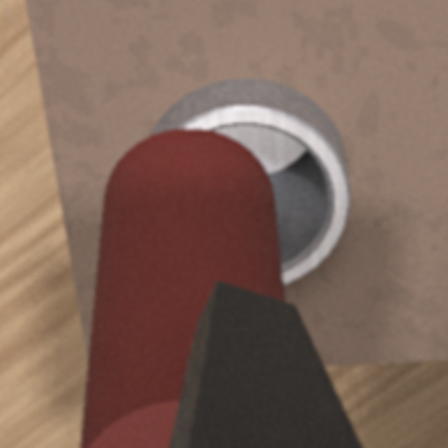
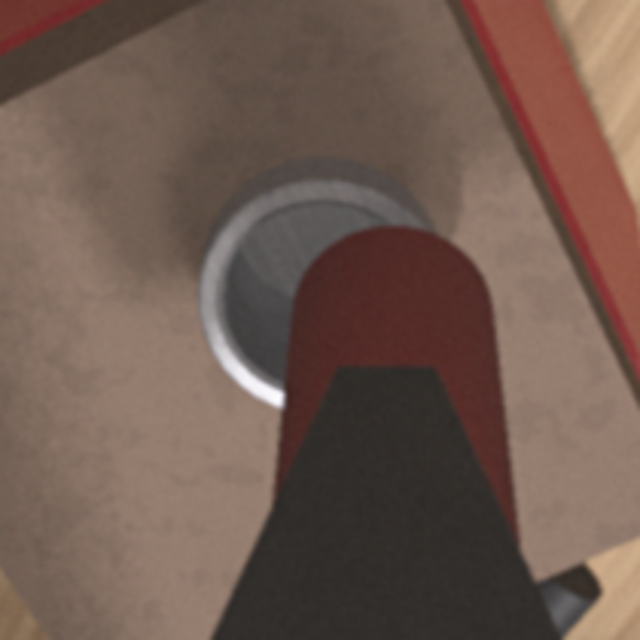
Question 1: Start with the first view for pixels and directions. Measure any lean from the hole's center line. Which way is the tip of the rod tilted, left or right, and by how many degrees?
Left, 2.0 degrees
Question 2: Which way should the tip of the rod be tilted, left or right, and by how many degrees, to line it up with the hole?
Right, 2.0 degrees
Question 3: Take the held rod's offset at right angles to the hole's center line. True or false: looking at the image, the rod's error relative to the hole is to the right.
False
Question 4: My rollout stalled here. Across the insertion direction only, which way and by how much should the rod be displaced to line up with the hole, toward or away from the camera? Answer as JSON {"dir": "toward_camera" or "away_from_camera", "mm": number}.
{"dir": "away_from_camera", "mm": 2.4}
